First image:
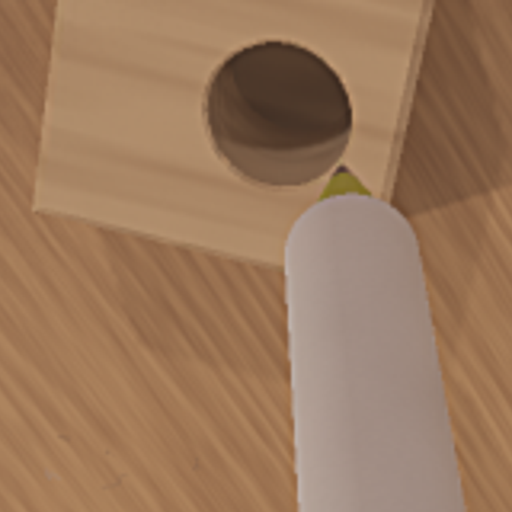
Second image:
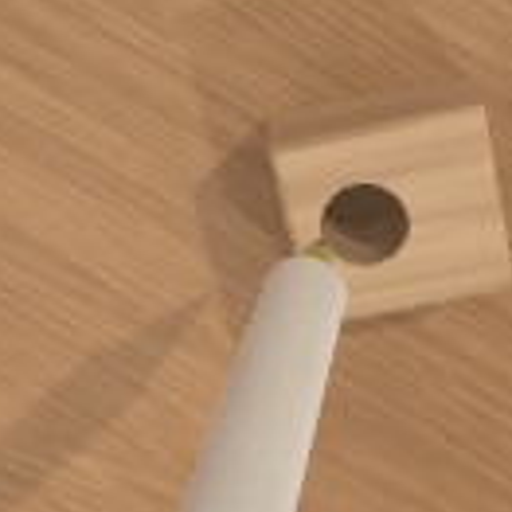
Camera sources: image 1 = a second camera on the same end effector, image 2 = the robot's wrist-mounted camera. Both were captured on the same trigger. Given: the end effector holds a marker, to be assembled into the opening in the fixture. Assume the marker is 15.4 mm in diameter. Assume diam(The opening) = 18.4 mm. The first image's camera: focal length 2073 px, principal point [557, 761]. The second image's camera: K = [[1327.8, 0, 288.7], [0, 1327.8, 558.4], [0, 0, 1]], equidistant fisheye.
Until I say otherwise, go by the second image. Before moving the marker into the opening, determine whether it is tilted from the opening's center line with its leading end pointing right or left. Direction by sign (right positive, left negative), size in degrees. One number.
8
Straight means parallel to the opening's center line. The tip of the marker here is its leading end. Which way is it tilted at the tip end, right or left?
right
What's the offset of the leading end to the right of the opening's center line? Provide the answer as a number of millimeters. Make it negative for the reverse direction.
-9.3
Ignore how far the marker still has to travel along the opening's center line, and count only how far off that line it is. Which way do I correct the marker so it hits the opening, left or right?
right
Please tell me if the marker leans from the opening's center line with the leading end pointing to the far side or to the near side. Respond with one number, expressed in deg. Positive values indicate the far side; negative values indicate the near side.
0
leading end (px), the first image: [342, 170]
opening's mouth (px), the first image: [279, 117]
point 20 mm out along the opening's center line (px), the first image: [260, 171]
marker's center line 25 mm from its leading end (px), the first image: [351, 254]
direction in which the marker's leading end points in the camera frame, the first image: [-0.13, -0.61, 0.78]
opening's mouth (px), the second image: [364, 226]
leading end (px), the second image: [320, 241]
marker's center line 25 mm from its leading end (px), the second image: [305, 291]
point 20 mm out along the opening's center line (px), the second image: [369, 261]
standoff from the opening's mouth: 8.3 mm
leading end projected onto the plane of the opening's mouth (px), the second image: [319, 227]
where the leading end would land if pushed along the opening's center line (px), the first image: [347, 148]
